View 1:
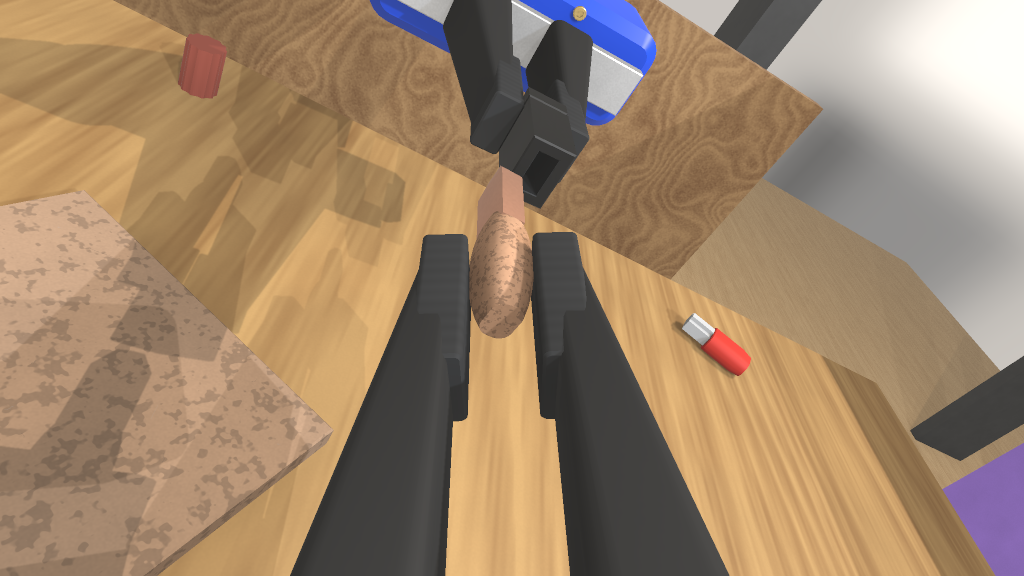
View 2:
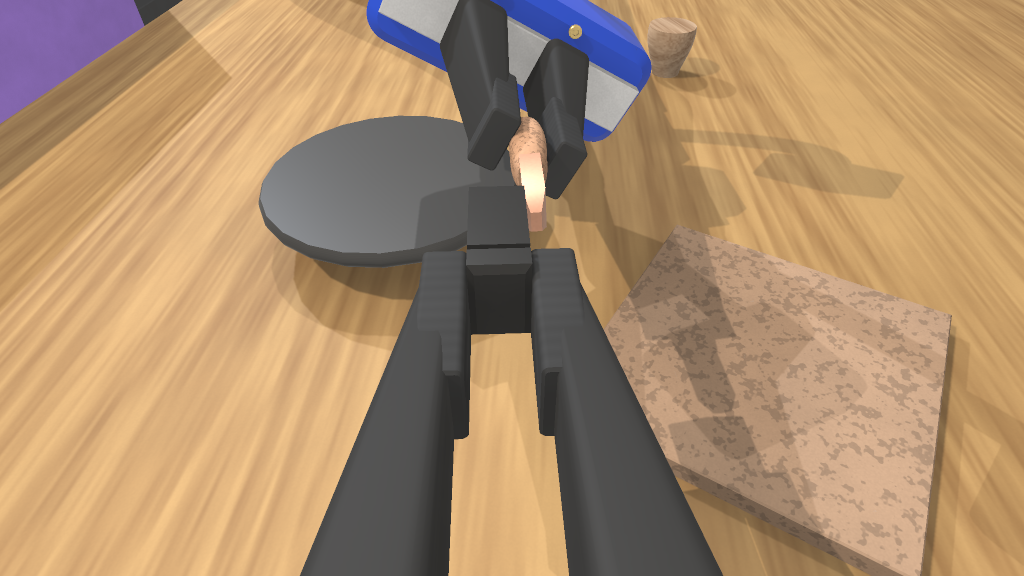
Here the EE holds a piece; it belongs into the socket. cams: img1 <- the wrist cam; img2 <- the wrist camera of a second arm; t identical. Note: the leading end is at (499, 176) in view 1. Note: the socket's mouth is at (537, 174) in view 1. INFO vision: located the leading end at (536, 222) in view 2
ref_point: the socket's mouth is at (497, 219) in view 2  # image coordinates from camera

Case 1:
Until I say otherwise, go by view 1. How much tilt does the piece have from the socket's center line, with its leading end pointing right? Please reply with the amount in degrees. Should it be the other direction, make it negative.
0

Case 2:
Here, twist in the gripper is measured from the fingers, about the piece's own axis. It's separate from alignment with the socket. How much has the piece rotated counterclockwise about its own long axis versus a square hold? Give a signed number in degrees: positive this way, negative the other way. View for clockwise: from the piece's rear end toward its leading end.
-32

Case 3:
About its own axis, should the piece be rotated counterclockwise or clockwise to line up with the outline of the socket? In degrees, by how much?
3° counterclockwise

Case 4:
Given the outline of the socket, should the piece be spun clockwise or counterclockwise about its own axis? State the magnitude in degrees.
3° counterclockwise

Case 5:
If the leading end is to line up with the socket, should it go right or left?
Right

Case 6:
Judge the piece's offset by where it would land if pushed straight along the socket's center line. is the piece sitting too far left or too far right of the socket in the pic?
too far left

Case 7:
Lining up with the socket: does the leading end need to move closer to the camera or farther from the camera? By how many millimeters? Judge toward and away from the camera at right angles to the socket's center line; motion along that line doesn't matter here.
2.2 mm farther

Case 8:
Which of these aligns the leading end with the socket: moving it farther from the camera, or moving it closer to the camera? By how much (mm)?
2.2 mm farther

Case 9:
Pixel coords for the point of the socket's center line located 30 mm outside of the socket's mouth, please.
(546, 252)

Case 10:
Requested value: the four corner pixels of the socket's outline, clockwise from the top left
(539, 151), (559, 161), (536, 196), (516, 187)

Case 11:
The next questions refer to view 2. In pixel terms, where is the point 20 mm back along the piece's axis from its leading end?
(531, 178)

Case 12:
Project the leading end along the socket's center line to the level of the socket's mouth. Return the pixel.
(537, 229)

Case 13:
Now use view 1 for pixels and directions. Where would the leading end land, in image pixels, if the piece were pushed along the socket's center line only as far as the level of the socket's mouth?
(499, 169)

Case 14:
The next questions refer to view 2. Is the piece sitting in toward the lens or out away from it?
out

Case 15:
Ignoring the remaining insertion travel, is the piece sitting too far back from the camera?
Yes.
